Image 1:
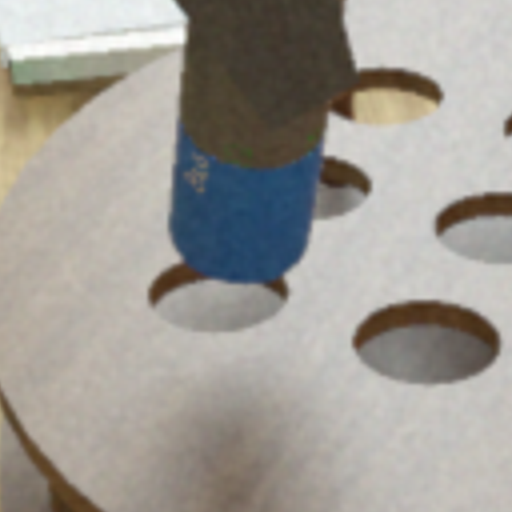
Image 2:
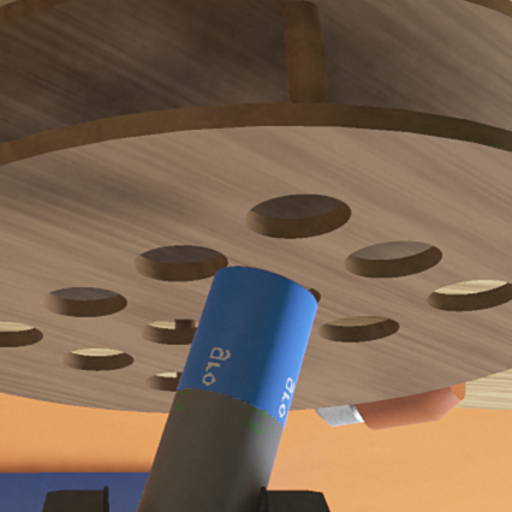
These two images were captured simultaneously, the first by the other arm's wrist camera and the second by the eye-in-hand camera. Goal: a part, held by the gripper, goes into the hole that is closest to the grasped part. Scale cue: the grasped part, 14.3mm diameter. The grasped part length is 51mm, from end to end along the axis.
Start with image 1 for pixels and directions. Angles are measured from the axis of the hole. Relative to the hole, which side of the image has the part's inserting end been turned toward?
Left

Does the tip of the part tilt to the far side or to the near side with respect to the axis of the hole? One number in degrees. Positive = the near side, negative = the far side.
-18.6

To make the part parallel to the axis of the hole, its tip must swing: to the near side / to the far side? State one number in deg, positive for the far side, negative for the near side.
-18.6

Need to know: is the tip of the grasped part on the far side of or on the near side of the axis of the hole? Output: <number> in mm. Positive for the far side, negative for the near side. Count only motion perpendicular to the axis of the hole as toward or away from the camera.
-4.5
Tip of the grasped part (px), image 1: (238, 230)
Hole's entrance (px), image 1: (218, 292)
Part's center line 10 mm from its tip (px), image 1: (246, 164)
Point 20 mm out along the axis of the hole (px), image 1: (209, 124)
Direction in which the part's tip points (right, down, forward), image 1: [-0.04, 0.73, 0.69]
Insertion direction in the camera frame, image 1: [0.07, 0.91, 0.42]
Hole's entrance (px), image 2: (297, 217)
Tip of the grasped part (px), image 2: (265, 289)
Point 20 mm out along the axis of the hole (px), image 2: (310, 357)
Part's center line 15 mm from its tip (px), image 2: (234, 393)
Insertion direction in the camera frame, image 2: [0.00, -0.87, 0.48]
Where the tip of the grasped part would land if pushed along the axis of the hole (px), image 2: (260, 220)
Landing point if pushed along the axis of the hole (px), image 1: (243, 316)

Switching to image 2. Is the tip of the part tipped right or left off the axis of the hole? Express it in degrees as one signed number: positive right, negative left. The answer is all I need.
19.4

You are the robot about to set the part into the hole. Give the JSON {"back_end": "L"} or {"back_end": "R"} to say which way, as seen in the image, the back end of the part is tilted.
{"back_end": "L"}
